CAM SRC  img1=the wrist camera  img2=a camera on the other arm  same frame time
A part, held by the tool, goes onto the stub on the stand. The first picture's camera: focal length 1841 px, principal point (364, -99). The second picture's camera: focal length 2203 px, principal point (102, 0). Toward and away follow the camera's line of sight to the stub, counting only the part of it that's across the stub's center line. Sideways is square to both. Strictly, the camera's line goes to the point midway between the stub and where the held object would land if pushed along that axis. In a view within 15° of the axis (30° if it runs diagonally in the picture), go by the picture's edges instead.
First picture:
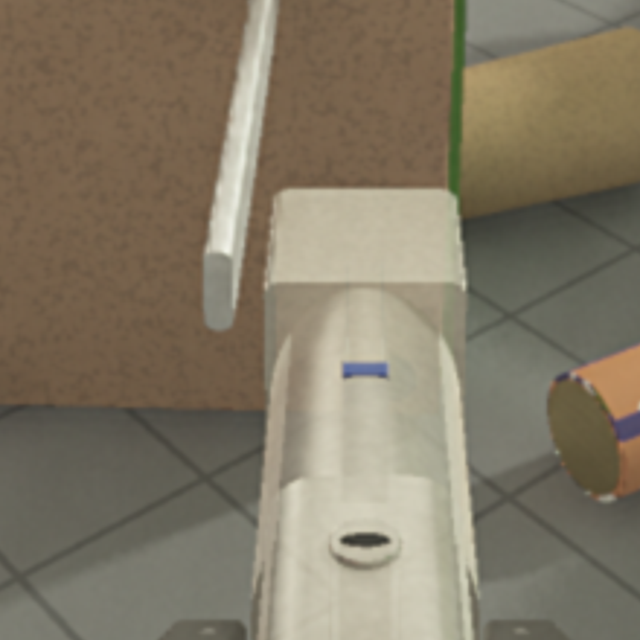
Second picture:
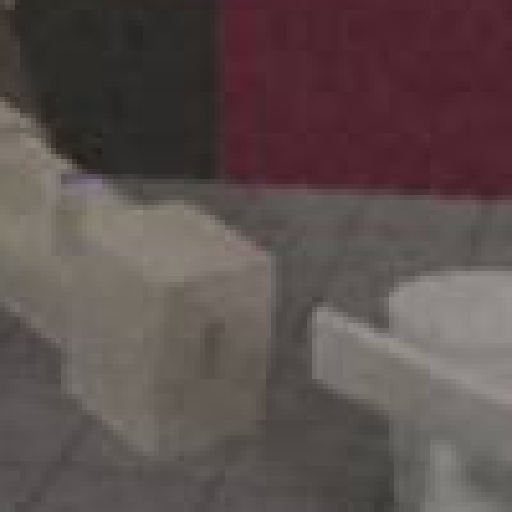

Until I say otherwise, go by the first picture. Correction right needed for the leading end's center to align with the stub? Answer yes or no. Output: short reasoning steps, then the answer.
Leading end at (365, 300), stub at (218, 291)
Gap along the axis ≈ 1.7 mm
Pushed straight on, it lands at (365, 287)
Its miss has a component of 146.3 px right
Scale that way ≈ 13.34 px/mm
Offset = 146.3 / 13.34 = 11.0 mm
So: No

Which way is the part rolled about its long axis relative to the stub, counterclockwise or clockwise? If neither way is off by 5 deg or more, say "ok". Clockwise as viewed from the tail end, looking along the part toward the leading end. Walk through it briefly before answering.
Across its leading end, its midline runs from (275, 300) to (454, 300)
Matched to the stub, that would run from (275, 299) to (454, 301)
So it's rolled about 1° counterclockwise
So: ok

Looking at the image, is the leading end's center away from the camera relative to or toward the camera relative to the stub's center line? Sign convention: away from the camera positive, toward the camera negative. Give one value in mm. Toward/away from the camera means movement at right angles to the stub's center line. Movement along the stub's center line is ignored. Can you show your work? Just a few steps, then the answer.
The first picture: leading end at (365, 300), stub at (218, 291)
The second picture: leading end at (214, 357), stub at (321, 344)
Let g be the gap along the axis, d the offset away from the first picture's camera, and s the offset to the right in the first picture
s ≈ 11.0 mm
In the first picture it looks -0.9 mm out along the axis: 0.58 g + 0.81 d - 0.05 s = -0.9
In the second picture it looks 8.3 mm out along the axis: 0.68 g - 0.44 d + 0.59 s = 8.3
Solving: g = 1.6 mm, d = -1.6 mm
So: -1.6

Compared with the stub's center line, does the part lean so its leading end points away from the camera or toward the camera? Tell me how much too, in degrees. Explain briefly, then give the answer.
Leading end at (365, 300)
30 mm back along its center line: (365, 548)
If it were straight, that would be at (354, 599)
The difference has a component of 49.1 px toward the camera
At about 13.28 px/mm, that's 49.1 / 13.28 = 3.7 mm
Its tail end leans asin(3.7 / 30) = 7° that way, so its leading end points away from the camera
So: Away, 7 deg

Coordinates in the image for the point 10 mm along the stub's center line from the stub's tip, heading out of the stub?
(204, 374)

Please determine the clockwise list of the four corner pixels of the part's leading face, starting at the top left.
(274, 188), (456, 188), (452, 408), (277, 408)

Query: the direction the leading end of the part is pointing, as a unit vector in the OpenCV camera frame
[0.00, -0.27, 0.96]

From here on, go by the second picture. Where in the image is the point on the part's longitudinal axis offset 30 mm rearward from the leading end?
(40, 237)

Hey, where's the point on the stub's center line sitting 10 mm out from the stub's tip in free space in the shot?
(257, 314)

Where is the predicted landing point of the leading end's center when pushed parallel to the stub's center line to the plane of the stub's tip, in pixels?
(225, 363)

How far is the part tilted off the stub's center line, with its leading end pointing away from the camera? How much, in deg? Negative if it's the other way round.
5

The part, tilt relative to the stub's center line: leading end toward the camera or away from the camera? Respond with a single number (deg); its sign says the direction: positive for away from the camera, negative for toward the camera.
5
